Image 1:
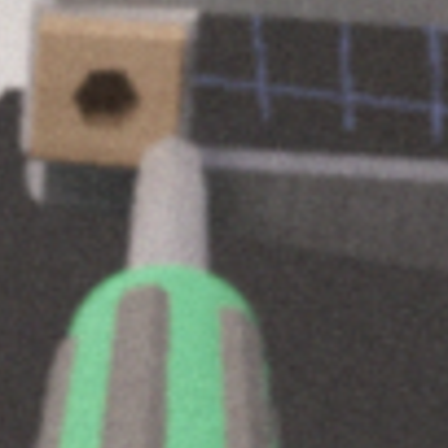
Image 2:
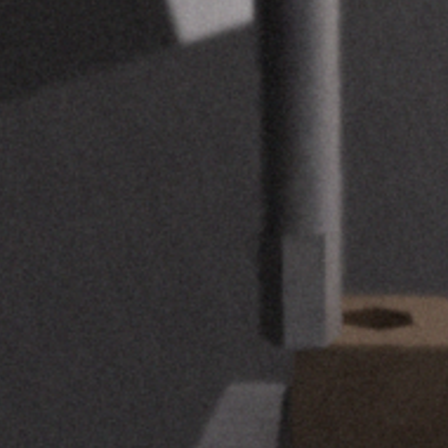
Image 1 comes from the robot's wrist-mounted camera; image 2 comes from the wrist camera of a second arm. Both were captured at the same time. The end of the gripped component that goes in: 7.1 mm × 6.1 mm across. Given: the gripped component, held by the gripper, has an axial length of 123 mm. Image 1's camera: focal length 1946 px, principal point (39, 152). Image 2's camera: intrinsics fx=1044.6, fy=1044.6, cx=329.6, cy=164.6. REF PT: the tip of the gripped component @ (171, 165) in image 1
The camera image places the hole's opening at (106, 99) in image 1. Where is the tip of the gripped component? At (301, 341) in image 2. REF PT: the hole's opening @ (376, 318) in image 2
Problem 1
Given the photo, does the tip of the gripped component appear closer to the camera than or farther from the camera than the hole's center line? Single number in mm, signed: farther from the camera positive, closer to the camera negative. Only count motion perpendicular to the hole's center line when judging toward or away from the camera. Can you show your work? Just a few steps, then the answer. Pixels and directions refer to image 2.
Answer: Tip at (301, 341), hole at (376, 318)
Gap along the axis ≈ 0.2 mm
Pushed straight in, it lands at (301, 343)
Its miss has a component of 26.3 px closer to the camera
Scale that way ≈ 3.45 px/mm
Offset = 26.3 / 3.45 = 7.6 mm
So: -7.6
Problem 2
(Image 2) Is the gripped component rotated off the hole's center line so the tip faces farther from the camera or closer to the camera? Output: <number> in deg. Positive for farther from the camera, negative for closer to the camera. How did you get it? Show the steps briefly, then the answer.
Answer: If it were straight, the gripped component would be seen about 72° from end-on
It's seen about 72° from end-on
Its tail end leans 72 - 72 = 0°
So: 0
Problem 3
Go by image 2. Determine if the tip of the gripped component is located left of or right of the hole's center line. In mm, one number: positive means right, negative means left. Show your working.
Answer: Tip at (301, 341), hole at (376, 318)
Gap along the axis ≈ 0.2 mm
Pushed straight in, it lands at (301, 343)
Its miss has a component of 75.3 px left
Scale that way ≈ 11.12 px/mm
Offset = 75.3 / 11.12 = 6.8 mm
So: -6.8
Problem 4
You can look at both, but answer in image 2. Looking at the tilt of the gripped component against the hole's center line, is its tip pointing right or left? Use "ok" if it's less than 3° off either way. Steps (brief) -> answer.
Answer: Tip at (301, 341)
20 mm back along its center line: (297, 110)
If it were straight, that would be at (303, 110)
The difference has a component of 6.6 px left
At about 11.97 px/mm, that's 6.6 / 11.97 = 0.6 mm
Its tail end leans asin(0.6 / 20) = 2° that way, so its tip points right
So: ok
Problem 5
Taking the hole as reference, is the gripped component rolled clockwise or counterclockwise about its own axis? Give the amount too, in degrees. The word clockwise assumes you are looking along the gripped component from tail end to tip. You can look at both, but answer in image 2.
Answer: clockwise, 21°
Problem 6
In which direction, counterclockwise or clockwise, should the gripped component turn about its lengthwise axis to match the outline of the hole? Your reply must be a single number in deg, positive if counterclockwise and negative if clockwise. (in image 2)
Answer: 21
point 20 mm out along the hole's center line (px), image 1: (102, 135)
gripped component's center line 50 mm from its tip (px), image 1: (167, 306)
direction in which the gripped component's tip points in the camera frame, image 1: [0.07, -0.23, 0.97]
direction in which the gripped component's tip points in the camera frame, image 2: [0.01, 0.99, 0.14]
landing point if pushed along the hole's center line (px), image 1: (171, 165)
